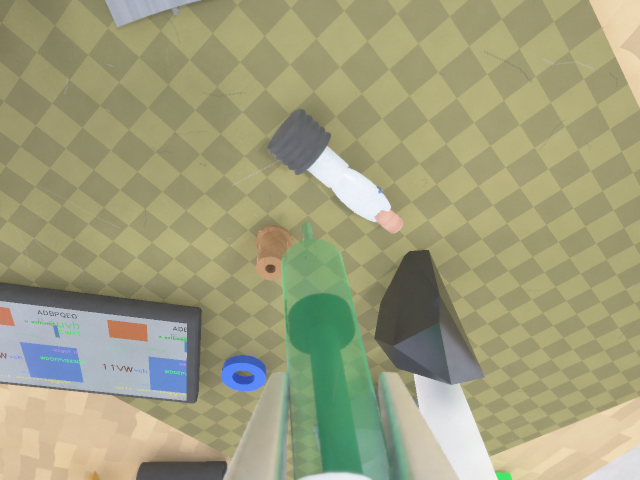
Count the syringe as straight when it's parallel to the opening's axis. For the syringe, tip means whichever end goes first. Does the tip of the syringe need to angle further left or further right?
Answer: Further right
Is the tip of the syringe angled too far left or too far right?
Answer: Too far left
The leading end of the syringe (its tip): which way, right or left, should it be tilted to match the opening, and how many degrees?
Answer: Right, 5.7°
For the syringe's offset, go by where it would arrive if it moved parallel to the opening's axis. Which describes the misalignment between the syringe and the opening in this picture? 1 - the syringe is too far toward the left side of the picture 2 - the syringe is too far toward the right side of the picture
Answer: 2
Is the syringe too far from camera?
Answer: No
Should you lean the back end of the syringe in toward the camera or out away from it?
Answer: toward
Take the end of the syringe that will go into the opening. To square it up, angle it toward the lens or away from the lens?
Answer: Away from the lens
